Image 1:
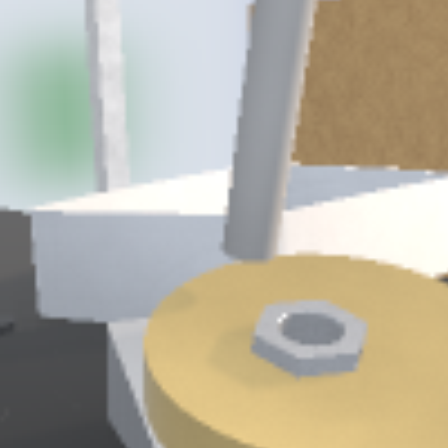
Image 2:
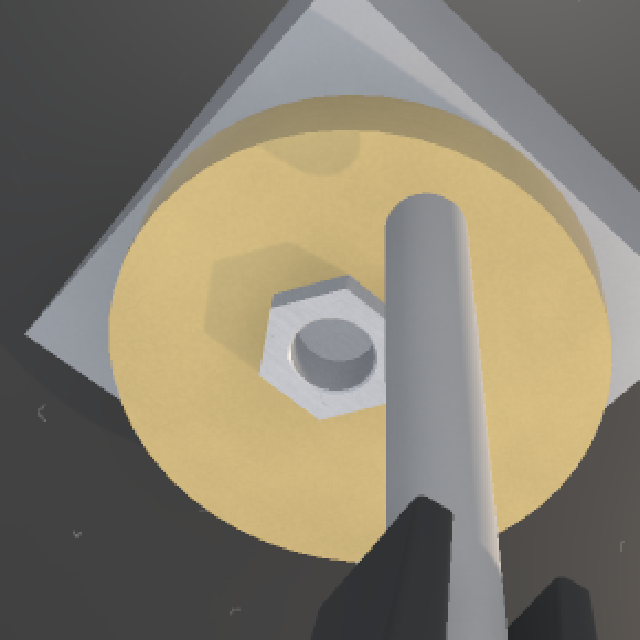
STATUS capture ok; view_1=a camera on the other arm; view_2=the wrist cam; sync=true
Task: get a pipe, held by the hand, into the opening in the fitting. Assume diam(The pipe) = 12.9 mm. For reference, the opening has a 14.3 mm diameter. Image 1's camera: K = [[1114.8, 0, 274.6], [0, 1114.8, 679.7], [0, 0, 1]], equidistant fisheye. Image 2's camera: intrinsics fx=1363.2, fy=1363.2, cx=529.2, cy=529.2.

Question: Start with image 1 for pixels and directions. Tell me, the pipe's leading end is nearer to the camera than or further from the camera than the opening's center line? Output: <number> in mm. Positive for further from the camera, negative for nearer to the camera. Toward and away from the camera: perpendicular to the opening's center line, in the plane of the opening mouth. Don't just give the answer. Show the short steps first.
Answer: Image 1: tip at [249, 250], opening at [311, 327]
Image 2: tip at [426, 231], opening at [332, 356]
Let g be the gap along the axis, d the offset away from image 1's camera, and s the offset to the right in image 1
s ≈ -15.5 mm
In image 1 it looks 17.0 mm out along the axis: 0.86 g + 0.52 d + 0.02 s = 17.0
In image 2 it looks -21.8 mm out along the axis: 0.52 g - 0.52 d + 0.68 s = -21.8
Solving: g = 4.4 mm, d = 26.0 mm
Answer: 26.0
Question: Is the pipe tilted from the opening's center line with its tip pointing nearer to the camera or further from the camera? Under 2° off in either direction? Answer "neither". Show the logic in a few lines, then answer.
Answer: If it were straight, the pipe would be seen about 63° from end-on
It's seen about 64° from end-on
Its tail end leans 64 - 63 = 1° further from the camera, so its tip points nearer to the camera
Answer: neither
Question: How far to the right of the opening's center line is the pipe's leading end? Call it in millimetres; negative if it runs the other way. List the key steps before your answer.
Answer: Tip at [249, 250], opening at [311, 327]
Gap along the axis ≈ 4.4 mm
Pushed straight in, it lands at [248, 266]
Its miss has a component of 68.0 px to the left
Scale that way ≈ 4.4 px/mm
Offset = 68.0 / 4.4 = 15.5 mm
Answer: -15.5
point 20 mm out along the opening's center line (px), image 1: [320, 247]
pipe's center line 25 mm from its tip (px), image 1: [262, 153]
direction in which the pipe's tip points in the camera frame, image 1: [-0.13, 0.66, 0.74]
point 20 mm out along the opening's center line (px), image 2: [322, 421]
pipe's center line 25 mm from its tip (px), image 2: [430, 315]
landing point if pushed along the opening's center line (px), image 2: [427, 219]
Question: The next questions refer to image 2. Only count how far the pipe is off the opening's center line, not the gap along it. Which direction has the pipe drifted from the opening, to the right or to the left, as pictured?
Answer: It has drifted to the right.
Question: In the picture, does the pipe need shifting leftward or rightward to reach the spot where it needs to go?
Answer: It needs shifting leftward.
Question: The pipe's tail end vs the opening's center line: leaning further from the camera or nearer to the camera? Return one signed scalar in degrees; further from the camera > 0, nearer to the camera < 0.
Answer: 2
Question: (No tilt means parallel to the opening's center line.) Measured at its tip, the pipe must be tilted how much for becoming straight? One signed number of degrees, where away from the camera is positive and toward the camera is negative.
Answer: +2°
